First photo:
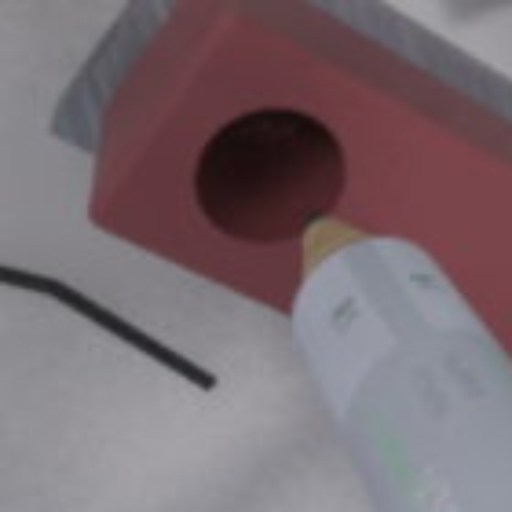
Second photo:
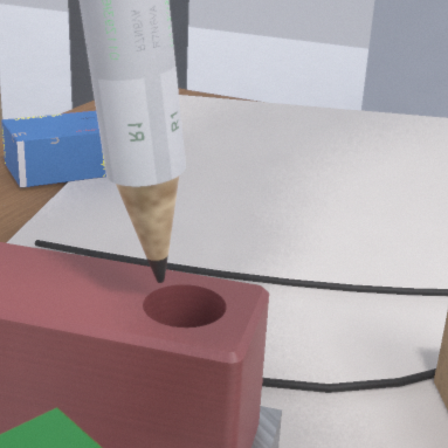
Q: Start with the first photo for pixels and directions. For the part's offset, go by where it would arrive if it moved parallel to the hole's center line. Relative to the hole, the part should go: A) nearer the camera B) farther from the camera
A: A
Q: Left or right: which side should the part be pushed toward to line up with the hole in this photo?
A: left
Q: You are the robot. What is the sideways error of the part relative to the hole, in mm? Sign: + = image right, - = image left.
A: +3.8 mm
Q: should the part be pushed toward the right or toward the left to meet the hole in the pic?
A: toward the left
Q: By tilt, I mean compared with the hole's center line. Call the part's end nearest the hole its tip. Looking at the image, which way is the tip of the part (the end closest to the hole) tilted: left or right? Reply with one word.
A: left
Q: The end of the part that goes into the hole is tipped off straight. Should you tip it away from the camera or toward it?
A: away
